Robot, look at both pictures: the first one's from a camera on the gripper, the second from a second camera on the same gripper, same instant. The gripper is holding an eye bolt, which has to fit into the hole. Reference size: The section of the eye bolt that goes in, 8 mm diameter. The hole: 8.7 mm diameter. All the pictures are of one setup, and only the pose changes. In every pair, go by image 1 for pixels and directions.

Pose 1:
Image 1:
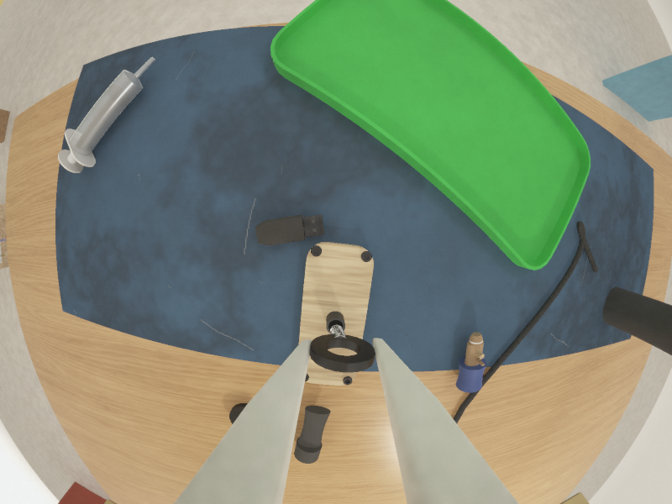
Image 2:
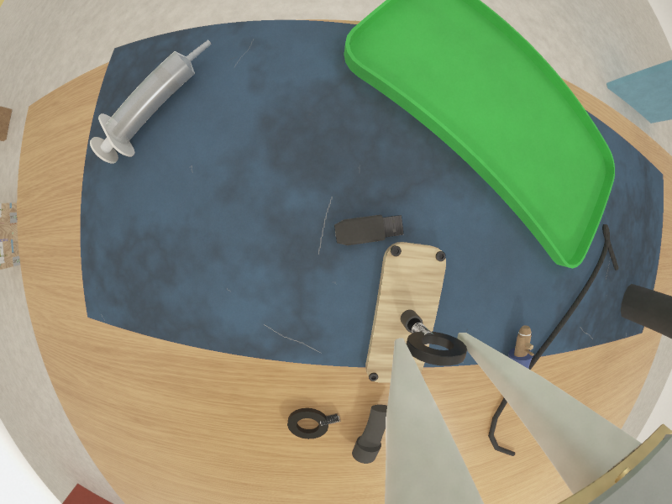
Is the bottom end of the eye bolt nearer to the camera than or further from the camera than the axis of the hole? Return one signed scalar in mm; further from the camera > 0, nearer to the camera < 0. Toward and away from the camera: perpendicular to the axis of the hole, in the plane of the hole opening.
-0.1

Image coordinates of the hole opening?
x=335, y=326

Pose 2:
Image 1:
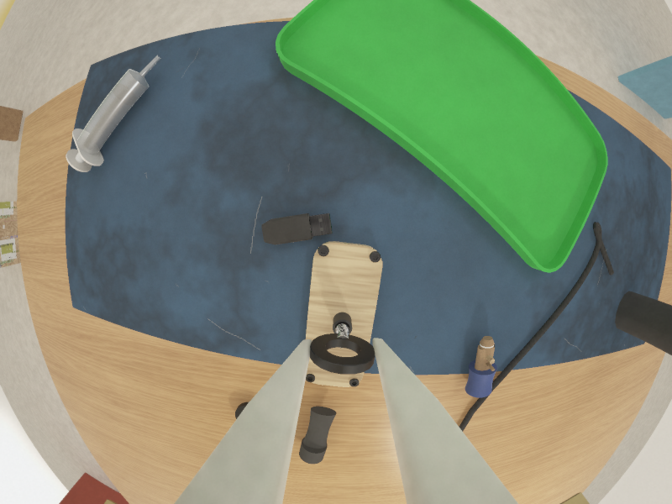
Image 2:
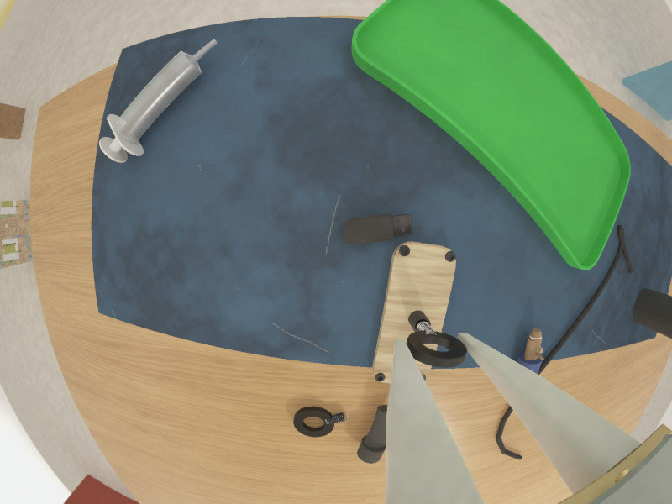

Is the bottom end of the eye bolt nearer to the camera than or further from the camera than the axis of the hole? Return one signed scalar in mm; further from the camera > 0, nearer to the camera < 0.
-0.2

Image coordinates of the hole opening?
x=342, y=328

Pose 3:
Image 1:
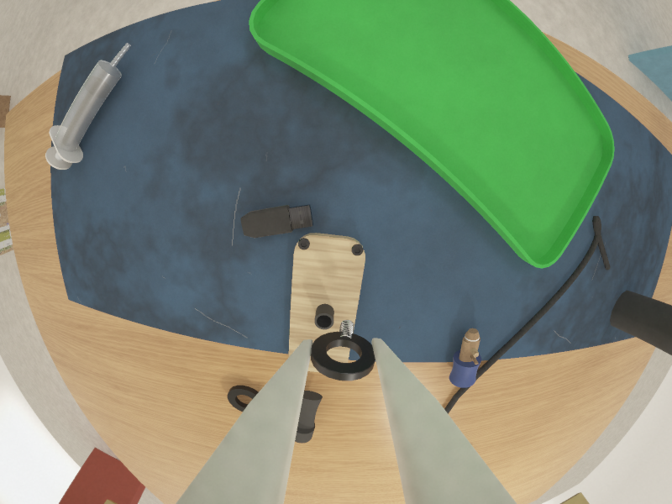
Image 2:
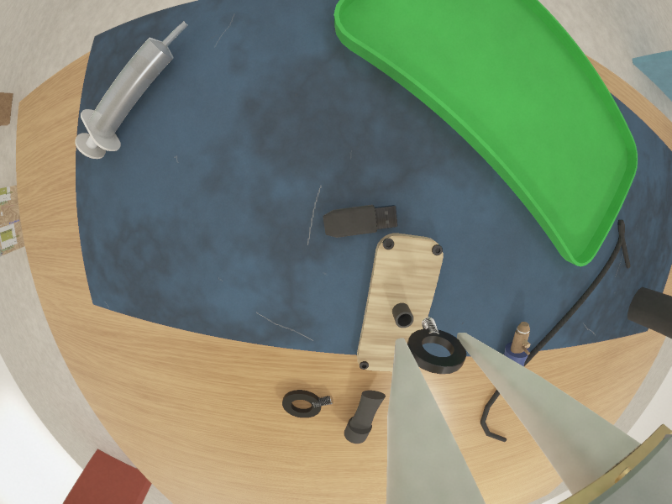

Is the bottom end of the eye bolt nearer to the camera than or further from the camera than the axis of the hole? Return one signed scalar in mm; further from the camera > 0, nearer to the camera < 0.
-0.7

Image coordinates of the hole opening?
x=324, y=321

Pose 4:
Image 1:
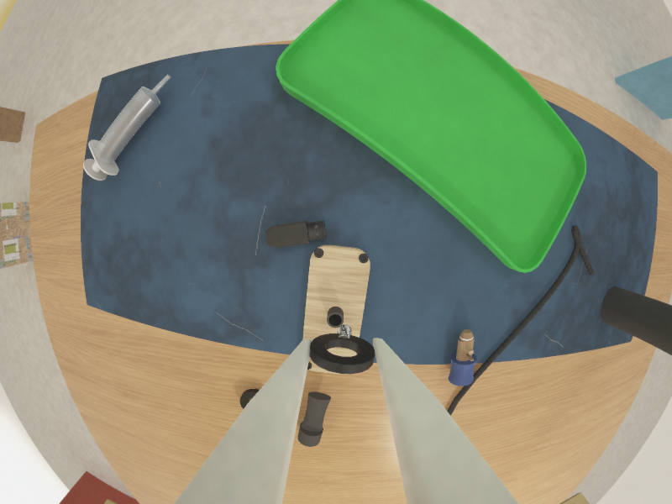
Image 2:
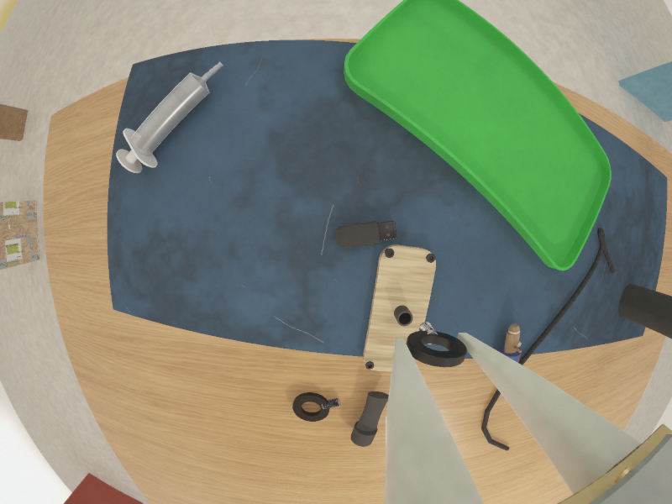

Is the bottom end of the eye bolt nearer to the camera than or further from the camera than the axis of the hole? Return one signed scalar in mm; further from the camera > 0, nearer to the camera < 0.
-5.1

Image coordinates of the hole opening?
x=335, y=320
